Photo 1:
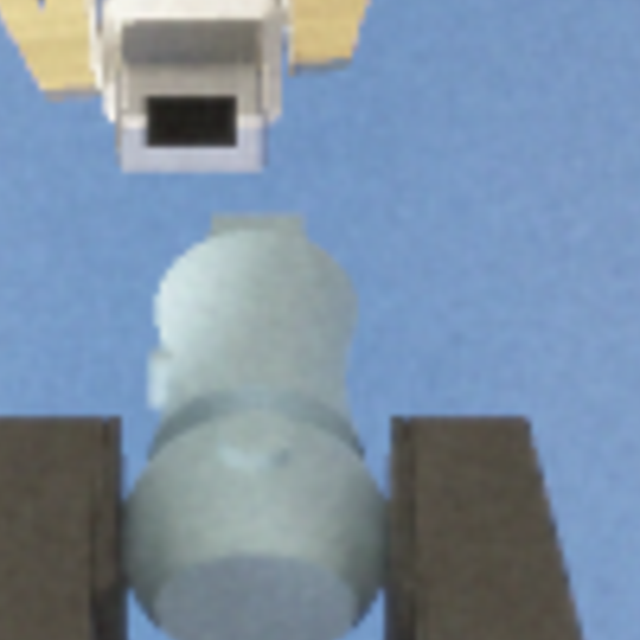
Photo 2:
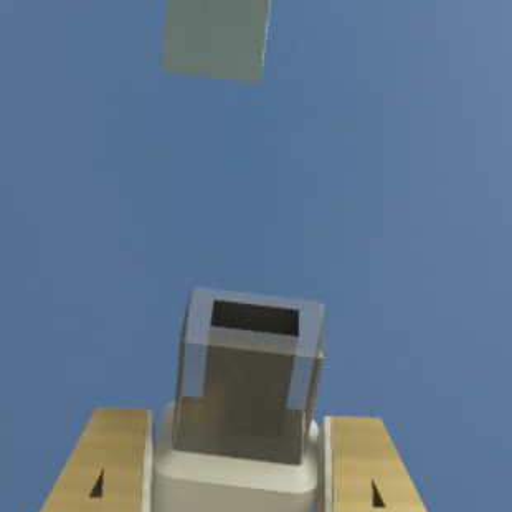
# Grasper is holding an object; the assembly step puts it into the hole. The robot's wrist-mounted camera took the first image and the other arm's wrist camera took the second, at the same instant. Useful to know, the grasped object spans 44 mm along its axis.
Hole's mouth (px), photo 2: (255, 317)
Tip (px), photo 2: (213, 71)

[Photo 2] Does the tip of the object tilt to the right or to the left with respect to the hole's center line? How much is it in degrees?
0°

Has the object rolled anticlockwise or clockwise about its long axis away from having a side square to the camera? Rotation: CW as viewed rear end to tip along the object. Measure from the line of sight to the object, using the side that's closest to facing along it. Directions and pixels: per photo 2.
Clockwise
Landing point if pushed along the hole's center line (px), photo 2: (193, 301)
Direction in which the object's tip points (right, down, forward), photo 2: [-0.09, 0.81, 0.58]

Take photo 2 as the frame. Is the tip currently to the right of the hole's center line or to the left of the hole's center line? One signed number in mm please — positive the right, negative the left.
-5.2
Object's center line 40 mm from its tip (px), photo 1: (255, 567)

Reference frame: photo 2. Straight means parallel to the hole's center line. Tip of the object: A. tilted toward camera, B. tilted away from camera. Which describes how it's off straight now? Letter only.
A

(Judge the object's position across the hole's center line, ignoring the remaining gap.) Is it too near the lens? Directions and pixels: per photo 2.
No

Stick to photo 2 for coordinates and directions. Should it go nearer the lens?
Yes
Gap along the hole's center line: 18.2 mm
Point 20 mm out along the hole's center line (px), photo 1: (183, 229)
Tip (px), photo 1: (257, 235)
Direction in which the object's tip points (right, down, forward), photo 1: [0.00, -0.59, 0.80]
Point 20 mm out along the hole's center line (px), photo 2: (290, 59)
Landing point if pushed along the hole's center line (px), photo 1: (257, 137)
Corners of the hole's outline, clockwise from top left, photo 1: (142, 97), (235, 96), (236, 147), (144, 148)
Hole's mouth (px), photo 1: (189, 122)

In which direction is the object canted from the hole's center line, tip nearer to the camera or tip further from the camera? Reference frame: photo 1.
Nearer

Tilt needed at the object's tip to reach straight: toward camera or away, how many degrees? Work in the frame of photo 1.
Away, 5°
